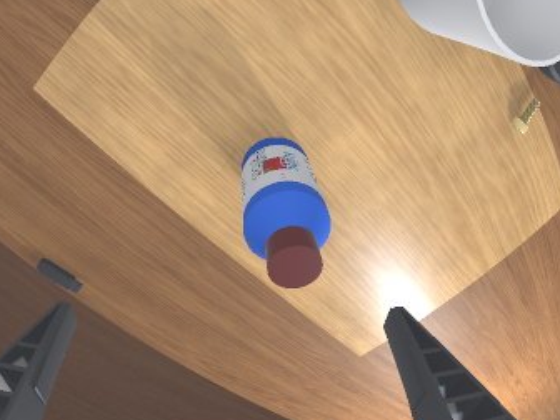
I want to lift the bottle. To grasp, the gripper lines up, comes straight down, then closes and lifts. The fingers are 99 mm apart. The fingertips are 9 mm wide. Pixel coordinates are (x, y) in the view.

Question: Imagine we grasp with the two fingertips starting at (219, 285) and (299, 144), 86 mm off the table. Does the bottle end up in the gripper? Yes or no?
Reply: No
